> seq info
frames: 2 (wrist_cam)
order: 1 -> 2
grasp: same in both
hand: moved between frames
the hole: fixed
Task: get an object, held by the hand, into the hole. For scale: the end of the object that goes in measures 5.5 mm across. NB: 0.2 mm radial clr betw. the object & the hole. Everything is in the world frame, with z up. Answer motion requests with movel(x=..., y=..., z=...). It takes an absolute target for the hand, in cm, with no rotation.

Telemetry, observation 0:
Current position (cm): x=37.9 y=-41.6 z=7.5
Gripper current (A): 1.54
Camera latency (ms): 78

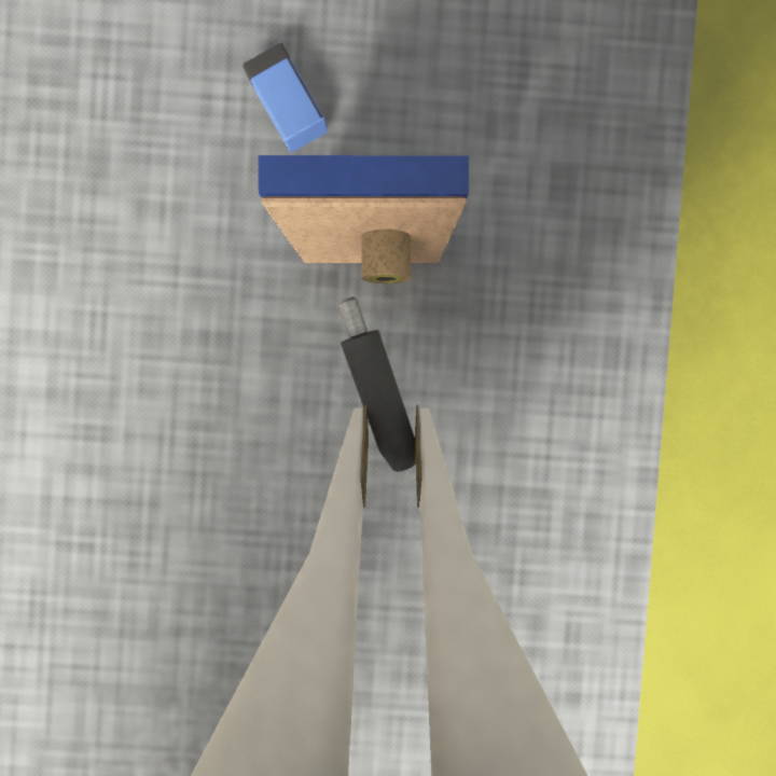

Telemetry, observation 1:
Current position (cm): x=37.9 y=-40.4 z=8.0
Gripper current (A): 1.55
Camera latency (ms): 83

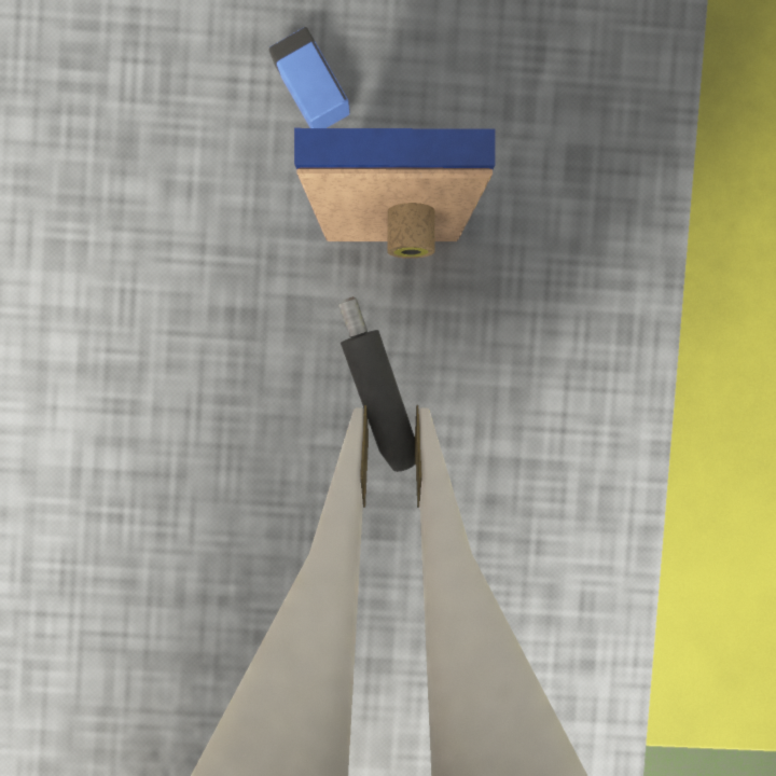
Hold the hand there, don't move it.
movel(x=37.9, y=-40.4, z=8.0)
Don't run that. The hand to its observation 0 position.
movel(x=37.9, y=-41.6, z=7.5)
